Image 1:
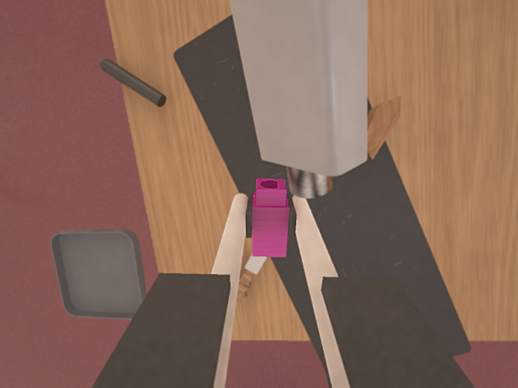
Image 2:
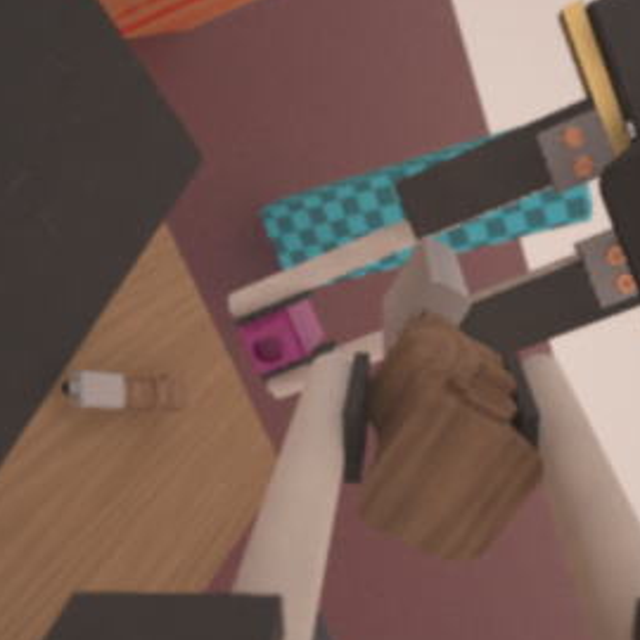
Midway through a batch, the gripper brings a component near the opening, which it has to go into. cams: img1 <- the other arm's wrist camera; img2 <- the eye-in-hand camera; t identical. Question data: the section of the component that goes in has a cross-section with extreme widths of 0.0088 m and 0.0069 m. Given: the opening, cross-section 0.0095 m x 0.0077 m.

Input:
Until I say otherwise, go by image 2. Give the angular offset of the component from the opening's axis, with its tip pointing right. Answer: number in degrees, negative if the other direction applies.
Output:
-6
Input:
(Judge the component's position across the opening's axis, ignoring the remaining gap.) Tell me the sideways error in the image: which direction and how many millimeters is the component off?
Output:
Right, 45 mm
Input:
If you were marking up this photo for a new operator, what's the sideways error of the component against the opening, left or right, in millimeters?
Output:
Right, 45 mm
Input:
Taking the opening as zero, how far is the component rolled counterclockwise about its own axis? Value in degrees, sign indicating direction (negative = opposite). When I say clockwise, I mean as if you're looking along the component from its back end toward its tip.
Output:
36
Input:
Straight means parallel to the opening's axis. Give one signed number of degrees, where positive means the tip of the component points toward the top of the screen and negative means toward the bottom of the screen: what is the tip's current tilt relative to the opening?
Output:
10
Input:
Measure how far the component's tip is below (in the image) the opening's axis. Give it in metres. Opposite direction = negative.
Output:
-0.026
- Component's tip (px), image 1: [310, 188]
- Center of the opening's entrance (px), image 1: [270, 183]
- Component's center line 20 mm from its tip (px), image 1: [299, 87]
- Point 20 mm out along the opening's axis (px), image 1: [272, 138]
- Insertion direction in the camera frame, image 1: [-0.01, 0.90, 0.43]
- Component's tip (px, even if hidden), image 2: [416, 270]
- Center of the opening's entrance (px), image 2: [267, 348]
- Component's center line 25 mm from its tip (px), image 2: [422, 307]
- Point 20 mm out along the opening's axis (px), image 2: [248, 366]
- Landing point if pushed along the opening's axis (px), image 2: [420, 260]
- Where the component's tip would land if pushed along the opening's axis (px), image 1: [302, 263]
